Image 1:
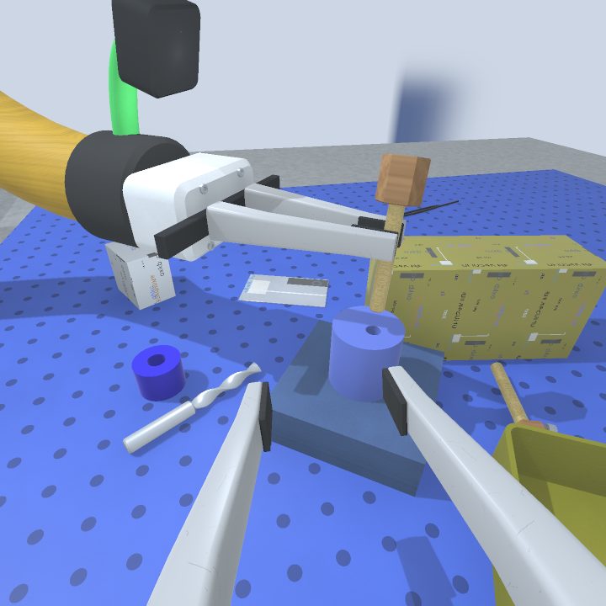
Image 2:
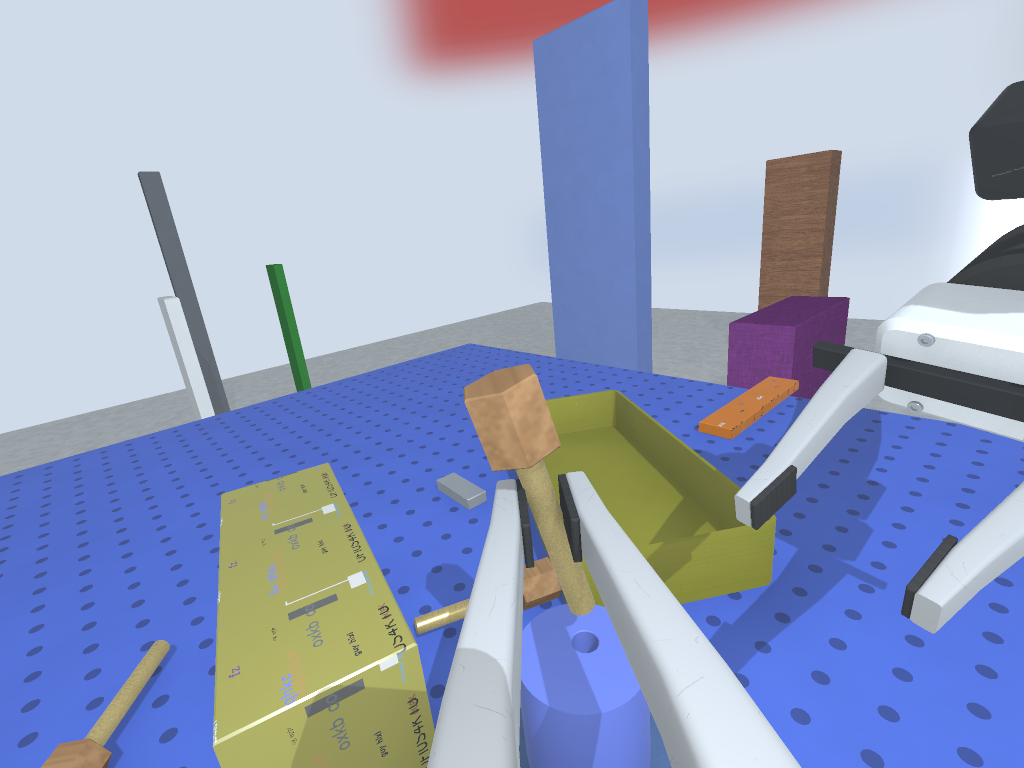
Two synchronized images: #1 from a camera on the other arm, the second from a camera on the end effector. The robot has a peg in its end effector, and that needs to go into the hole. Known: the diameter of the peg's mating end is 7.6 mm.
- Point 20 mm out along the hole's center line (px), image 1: (378, 298)
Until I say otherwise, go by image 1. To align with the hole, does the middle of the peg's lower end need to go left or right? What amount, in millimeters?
0 mm
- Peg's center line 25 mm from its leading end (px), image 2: (557, 538)
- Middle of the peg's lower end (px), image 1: (376, 310)
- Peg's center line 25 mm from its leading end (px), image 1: (385, 262)
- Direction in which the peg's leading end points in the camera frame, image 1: [-0.11, 0.93, 0.36]
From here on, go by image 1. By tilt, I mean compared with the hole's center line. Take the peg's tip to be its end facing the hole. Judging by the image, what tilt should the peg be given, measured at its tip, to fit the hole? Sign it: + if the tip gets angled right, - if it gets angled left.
2°
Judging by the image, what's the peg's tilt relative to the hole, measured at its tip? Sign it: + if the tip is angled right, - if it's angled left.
-2°
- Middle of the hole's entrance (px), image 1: (373, 330)
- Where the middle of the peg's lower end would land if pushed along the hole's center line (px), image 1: (373, 330)
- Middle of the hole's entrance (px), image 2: (585, 641)
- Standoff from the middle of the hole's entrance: 13 mm
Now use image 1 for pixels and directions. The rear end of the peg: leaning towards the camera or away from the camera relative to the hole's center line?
Away
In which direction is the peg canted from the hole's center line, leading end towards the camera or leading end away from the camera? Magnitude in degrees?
13° towards
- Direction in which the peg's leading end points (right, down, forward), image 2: [0.33, 0.90, 0.30]
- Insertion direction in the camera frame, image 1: [-0.01, 0.83, 0.56]
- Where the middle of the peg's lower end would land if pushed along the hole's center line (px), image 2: (585, 641)
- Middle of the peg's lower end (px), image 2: (582, 607)
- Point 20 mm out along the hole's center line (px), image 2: (581, 586)
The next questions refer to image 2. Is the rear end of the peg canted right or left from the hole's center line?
Left
